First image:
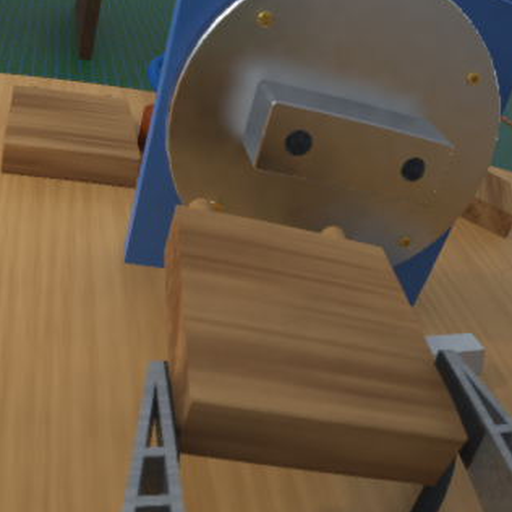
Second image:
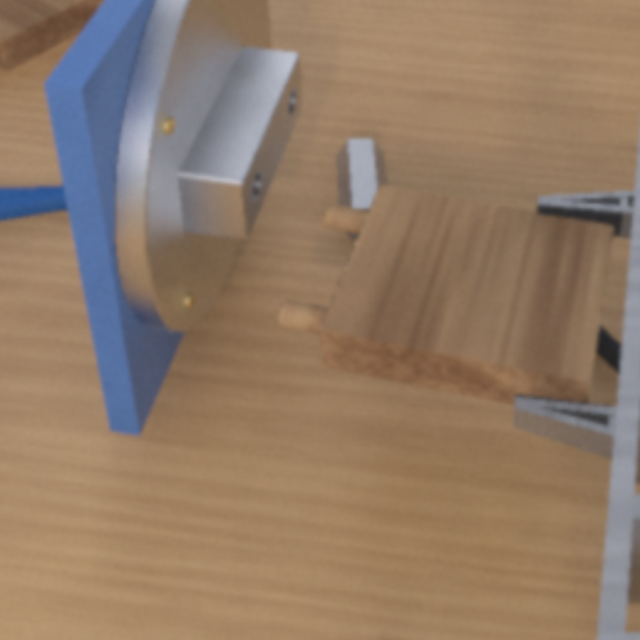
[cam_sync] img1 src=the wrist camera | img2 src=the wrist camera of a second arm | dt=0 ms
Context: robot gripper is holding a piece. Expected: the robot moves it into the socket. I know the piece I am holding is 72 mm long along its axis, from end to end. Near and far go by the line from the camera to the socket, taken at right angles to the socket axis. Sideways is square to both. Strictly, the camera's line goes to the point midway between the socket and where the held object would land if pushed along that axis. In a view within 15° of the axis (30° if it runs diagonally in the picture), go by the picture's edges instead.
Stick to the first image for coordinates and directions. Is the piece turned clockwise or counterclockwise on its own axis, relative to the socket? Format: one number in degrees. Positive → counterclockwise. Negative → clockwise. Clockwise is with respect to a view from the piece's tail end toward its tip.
0

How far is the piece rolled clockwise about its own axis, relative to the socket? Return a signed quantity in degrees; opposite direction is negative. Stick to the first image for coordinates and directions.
0

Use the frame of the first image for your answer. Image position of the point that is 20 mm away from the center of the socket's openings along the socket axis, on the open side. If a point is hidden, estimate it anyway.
[385, 194]

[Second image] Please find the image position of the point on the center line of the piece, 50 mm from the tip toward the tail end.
[508, 299]

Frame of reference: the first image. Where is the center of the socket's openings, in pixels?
[358, 156]

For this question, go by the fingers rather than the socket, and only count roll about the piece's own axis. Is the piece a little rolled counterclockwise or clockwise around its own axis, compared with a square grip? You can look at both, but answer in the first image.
clockwise

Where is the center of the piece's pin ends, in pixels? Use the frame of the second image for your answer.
[304, 261]

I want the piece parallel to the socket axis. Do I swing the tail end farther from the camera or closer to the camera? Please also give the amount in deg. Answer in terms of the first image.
farther, 3°

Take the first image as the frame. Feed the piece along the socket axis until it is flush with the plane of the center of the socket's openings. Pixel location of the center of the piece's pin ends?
[257, 196]

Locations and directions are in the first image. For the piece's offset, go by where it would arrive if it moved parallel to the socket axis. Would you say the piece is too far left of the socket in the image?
Yes

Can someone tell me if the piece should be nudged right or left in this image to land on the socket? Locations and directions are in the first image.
It should be nudged right.

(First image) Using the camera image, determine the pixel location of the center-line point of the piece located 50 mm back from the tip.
[305, 359]

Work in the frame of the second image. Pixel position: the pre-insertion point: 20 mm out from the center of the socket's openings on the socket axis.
[354, 152]

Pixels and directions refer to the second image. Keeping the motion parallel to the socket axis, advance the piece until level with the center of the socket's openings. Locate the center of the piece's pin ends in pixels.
[252, 254]

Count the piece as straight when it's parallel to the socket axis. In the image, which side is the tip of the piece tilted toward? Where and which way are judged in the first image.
Right

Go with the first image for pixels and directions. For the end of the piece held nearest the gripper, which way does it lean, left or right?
left

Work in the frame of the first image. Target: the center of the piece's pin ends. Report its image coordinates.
[267, 222]

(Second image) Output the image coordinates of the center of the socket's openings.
[275, 141]

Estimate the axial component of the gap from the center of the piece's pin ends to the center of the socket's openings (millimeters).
12.7 mm

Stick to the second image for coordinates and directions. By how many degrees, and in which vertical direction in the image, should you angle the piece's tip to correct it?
2° down

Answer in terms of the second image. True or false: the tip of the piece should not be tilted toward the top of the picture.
True
